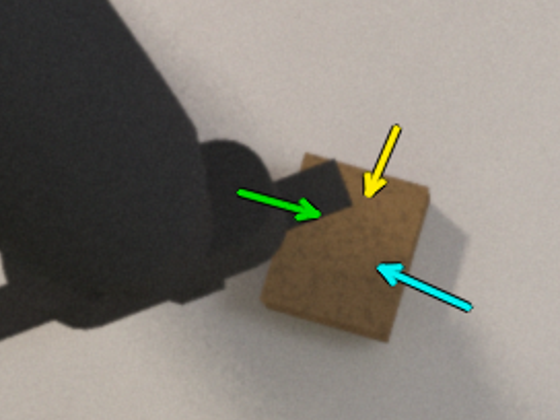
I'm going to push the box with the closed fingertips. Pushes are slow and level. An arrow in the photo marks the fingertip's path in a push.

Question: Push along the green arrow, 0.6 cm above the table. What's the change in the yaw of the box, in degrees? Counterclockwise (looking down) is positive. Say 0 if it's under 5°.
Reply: -17
